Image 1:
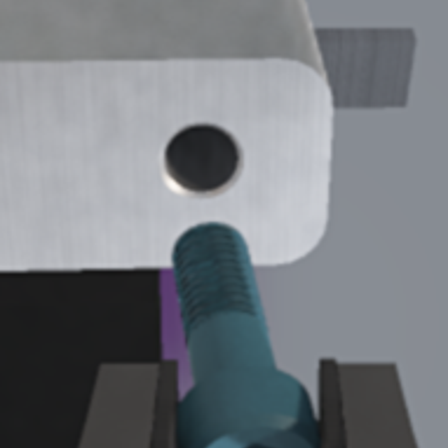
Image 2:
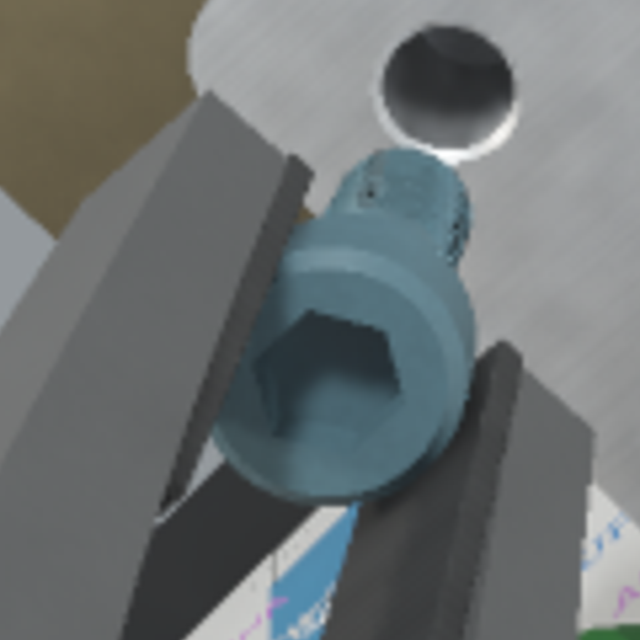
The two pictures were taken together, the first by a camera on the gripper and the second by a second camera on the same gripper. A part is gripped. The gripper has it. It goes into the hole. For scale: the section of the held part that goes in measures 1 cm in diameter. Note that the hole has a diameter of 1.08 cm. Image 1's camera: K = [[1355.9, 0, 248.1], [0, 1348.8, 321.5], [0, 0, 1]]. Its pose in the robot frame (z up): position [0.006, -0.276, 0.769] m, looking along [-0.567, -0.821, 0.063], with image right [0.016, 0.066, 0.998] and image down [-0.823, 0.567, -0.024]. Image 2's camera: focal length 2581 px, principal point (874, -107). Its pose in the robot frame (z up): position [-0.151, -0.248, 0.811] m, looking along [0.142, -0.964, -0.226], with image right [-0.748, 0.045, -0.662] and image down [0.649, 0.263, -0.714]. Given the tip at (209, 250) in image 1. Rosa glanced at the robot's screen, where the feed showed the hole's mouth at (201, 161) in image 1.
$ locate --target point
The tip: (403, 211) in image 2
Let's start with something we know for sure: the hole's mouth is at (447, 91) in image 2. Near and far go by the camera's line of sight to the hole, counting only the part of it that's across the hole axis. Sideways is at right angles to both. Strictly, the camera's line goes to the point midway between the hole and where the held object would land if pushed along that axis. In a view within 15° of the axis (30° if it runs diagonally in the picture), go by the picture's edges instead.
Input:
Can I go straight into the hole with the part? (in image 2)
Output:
Not yet. Tilt the part's tail end 8° away from the camera, pivoting on its tip. Then slide it straight in.
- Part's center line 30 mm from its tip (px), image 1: (243, 415)
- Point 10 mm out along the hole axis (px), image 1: (204, 194)
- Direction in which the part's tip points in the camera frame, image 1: [-0.15, -0.65, 0.75]
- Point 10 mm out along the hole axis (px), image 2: (431, 136)
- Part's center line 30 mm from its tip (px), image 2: (348, 337)
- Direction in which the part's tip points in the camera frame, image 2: [-0.07, -0.13, 0.99]
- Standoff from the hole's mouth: 25.0 mm
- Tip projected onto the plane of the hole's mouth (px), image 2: (446, 91)
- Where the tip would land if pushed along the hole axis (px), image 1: (201, 161)
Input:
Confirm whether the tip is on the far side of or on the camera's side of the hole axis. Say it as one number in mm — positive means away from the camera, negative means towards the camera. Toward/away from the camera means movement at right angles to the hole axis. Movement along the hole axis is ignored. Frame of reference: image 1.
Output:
0.0
